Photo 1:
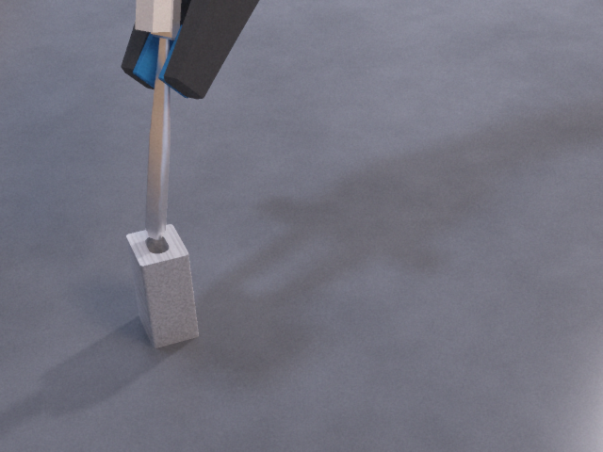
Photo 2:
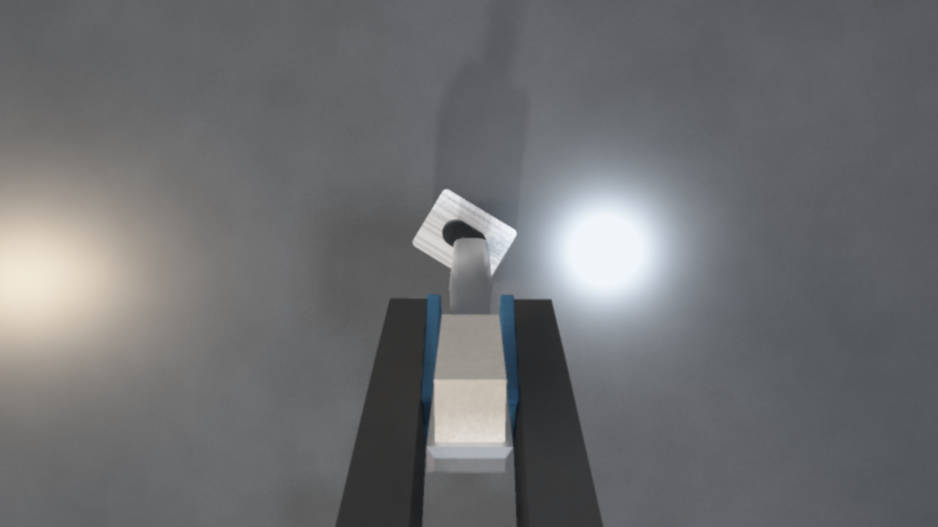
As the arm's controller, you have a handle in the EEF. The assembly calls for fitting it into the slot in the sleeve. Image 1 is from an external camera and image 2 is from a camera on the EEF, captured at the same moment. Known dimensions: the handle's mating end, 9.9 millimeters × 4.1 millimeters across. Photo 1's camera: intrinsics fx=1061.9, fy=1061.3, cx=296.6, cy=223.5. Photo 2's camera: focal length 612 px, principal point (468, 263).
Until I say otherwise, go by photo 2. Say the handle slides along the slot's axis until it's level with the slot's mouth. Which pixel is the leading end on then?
(471, 242)

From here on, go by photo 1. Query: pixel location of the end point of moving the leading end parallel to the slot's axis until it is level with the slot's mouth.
(155, 241)

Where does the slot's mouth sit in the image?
(156, 244)

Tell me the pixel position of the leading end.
(154, 237)

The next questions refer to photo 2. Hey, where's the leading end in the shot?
(471, 242)

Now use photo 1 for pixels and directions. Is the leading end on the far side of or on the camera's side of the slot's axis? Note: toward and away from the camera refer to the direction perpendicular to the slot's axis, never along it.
far side

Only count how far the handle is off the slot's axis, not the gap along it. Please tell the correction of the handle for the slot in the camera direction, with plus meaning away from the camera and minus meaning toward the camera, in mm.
-2 mm

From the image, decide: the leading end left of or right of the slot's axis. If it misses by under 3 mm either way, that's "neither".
neither

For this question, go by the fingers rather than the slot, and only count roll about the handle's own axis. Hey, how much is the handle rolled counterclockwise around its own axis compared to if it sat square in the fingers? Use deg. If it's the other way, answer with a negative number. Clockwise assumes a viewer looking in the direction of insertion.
0

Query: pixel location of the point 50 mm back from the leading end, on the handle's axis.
(161, 112)

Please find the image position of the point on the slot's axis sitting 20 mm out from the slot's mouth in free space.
(150, 200)

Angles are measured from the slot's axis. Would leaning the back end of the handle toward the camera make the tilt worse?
No

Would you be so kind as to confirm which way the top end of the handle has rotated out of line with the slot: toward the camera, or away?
Away

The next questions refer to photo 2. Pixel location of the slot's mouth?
(464, 237)

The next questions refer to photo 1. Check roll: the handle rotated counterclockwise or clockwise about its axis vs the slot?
counterclockwise

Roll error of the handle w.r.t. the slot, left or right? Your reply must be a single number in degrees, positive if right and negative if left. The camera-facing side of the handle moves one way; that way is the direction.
31

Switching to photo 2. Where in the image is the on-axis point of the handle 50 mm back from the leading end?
(470, 306)

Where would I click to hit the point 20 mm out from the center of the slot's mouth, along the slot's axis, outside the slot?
(458, 235)

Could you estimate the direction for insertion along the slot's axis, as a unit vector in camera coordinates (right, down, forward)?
[0.07, -0.01, 1.00]
